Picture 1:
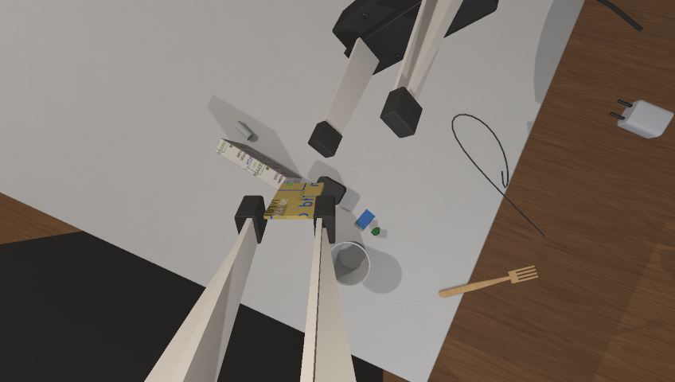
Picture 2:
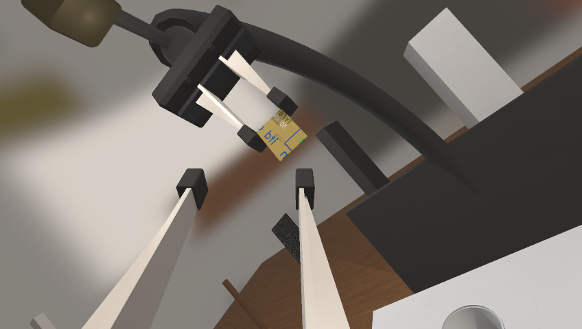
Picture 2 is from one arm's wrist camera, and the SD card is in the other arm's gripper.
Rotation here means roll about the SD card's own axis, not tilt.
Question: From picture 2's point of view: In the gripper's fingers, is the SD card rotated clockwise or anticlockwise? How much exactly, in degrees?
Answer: Clockwise, 4°
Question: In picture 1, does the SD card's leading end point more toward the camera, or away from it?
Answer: Away
